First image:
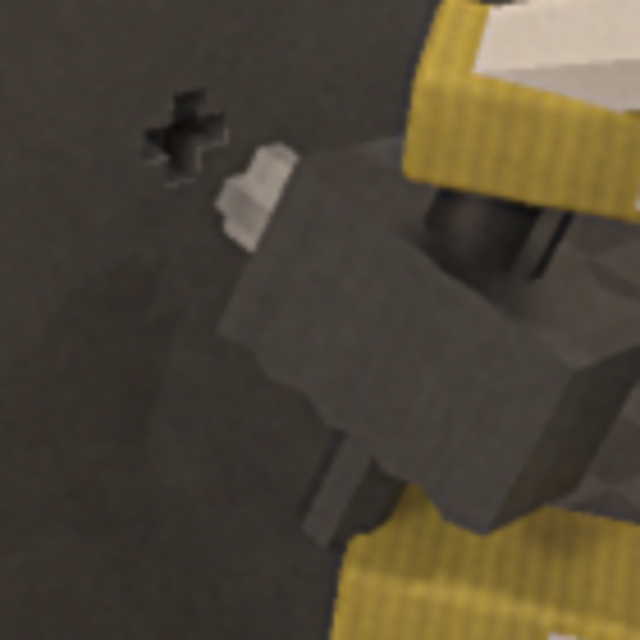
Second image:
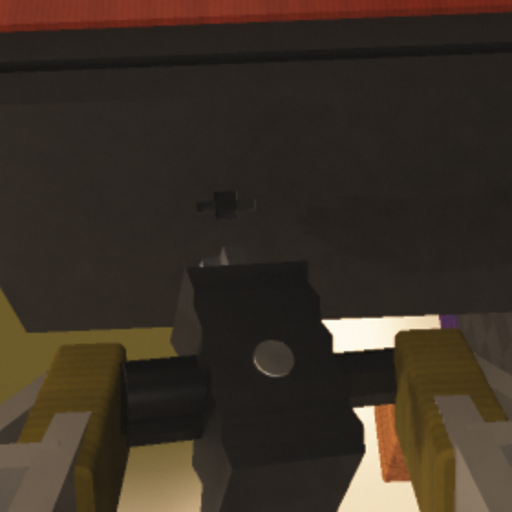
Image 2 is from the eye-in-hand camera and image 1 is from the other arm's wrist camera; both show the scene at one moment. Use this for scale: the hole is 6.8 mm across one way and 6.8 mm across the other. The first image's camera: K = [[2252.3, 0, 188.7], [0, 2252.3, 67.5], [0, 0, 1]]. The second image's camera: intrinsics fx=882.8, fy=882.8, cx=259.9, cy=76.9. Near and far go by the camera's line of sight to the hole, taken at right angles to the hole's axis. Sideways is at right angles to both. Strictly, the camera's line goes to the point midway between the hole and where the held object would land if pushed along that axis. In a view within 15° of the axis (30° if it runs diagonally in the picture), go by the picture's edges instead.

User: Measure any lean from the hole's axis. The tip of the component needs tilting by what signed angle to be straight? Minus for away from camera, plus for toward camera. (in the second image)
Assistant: +13°
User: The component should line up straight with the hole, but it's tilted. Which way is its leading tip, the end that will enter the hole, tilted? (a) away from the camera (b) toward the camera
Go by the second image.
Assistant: a
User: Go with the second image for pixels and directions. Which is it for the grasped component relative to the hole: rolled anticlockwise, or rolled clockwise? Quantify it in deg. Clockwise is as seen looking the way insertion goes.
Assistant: clockwise, 14°
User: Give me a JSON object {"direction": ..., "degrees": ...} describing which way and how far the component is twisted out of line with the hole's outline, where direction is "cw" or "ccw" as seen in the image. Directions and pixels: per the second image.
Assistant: {"direction": "cw", "degrees": 14}
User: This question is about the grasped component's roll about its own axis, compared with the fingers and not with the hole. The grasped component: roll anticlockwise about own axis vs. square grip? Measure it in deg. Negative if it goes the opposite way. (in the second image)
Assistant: -12
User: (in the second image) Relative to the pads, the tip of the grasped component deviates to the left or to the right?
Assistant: left
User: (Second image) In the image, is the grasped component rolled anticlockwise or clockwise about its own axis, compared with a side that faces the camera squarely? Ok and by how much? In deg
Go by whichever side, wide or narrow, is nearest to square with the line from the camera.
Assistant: clockwise, 19°
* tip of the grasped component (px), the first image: (250, 185)
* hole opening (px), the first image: (185, 137)
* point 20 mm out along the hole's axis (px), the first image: (370, 277)
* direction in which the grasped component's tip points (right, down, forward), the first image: [-0.70, -0.52, 0.48]
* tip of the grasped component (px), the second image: (227, 262)
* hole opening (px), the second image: (226, 206)
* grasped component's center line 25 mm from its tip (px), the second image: (281, 472)
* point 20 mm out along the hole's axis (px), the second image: (229, 374)
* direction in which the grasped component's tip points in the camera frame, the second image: [-0.23, -0.62, 0.75]
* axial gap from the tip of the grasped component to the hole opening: 7.3 mm
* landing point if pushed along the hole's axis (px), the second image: (226, 206)
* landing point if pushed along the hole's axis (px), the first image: (187, 137)
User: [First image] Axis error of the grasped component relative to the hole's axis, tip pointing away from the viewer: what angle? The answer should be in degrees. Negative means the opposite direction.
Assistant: -17
